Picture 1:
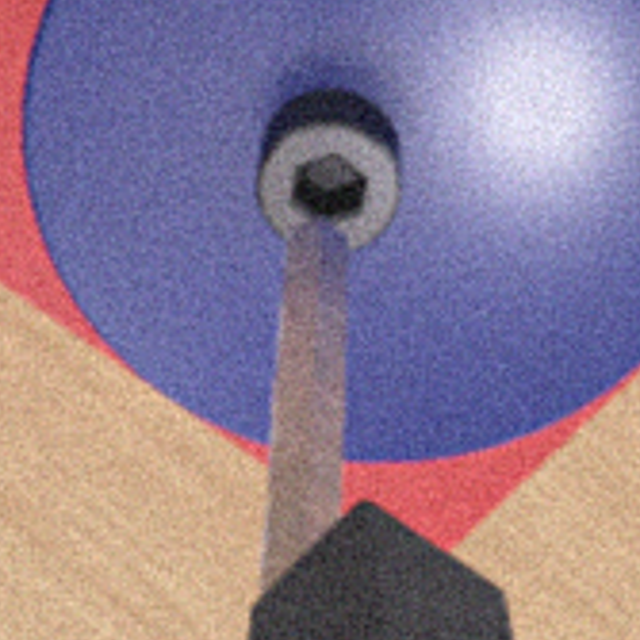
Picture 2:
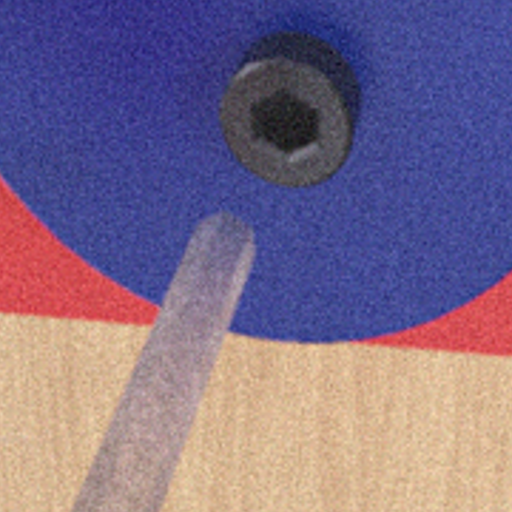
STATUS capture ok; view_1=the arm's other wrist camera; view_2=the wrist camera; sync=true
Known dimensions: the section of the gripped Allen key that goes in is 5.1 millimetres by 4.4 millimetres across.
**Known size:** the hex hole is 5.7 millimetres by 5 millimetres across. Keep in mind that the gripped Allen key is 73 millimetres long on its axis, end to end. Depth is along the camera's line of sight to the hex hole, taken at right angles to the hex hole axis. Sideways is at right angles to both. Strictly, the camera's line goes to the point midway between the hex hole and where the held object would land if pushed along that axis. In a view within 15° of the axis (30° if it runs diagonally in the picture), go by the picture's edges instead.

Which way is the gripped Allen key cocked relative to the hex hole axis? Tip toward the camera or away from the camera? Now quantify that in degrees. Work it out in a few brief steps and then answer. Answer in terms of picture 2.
If it were straight, the gripped Allen key would be seen about 30° from end-on
It's seen about 30° from end-on
Its rear end leans 30 - 30 = 0°
So: 0°

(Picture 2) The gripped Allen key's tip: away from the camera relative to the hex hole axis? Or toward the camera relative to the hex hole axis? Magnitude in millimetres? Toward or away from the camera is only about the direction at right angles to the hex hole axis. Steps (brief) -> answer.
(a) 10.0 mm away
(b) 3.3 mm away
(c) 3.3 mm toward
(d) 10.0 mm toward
Picture 2: tip at (227, 237), hex hole at (286, 127)
Picture 1: tip at (316, 245), hex hole at (328, 191)
Let g be the gap along the axis, d the offset away from picture 2's camera, and s the offset to the right in picture 2
s ≈ -1.1 mm
In picture 2 it looks 10.1 mm out along the axis: 0.43 g + 0.91 d + 0.01 s = 10.1
In picture 1 it looks 4.0 mm out along the axis: 0.43 g - 0.78 d + 0.46 s = 4.0
Solving: g = 16.5 mm, d = 3.3 mm
So: b

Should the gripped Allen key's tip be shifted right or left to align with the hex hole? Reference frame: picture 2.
right
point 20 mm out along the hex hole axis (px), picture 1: (323, 310)
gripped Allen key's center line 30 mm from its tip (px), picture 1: (305, 467)
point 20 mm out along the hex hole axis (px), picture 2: (246, 228)
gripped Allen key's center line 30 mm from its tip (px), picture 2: (144, 441)
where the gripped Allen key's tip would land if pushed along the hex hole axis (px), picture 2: (261, 153)
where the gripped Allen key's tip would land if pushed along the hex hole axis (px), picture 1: (321, 151)
